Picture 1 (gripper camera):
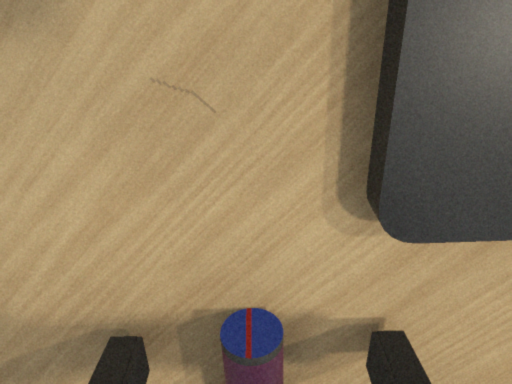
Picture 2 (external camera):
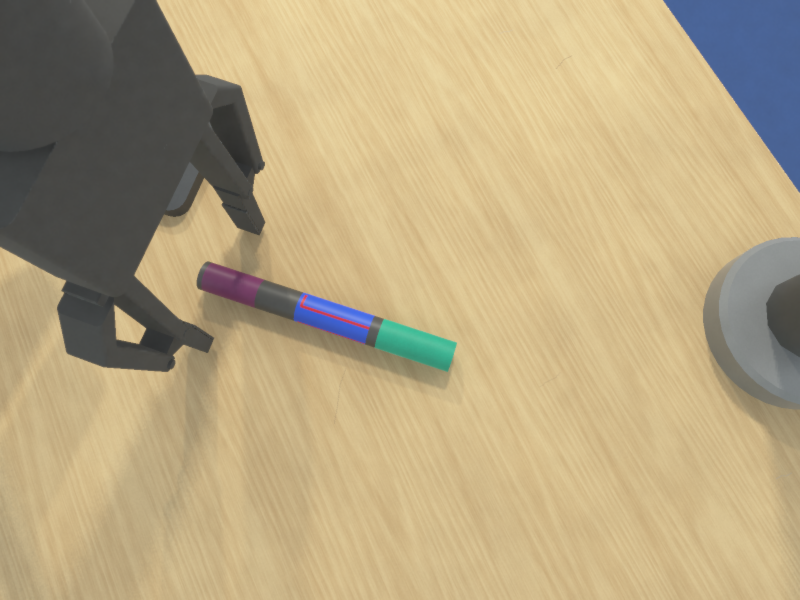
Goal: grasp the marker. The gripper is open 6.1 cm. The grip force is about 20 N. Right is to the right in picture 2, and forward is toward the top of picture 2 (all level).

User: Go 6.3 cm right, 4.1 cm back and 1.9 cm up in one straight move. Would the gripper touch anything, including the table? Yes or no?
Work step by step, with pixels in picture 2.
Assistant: Path of the gripper's tip: [226, 281] to [336, 349]
Height above the table: 0.5 cm to 2.4 cm
Nothing is in the way.
Answer: No
